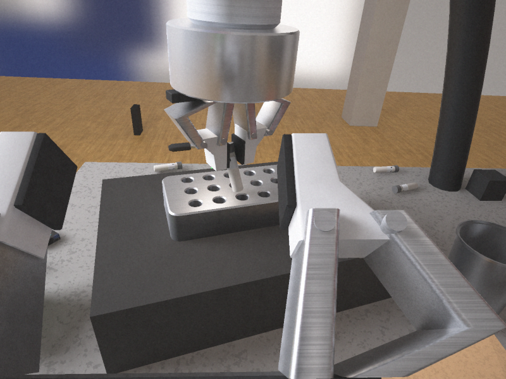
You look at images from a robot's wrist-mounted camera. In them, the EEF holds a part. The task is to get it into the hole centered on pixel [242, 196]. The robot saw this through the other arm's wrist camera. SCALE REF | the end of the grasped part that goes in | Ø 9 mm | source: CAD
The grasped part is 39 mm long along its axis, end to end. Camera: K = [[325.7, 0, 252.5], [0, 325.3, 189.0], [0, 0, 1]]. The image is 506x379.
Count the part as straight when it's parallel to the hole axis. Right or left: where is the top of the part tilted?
left
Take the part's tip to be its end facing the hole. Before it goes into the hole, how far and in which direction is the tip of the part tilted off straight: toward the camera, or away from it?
12.6° toward the camera
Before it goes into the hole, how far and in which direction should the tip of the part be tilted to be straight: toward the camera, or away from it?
12.6° away from the camera
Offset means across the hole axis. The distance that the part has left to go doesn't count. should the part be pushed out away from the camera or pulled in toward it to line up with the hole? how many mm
pulled in toward the camera, 5.5 mm
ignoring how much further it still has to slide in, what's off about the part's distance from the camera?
it's too far
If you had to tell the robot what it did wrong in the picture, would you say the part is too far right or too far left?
I'd say it's too far left.
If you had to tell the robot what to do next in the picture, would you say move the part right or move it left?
I'd say move it right.
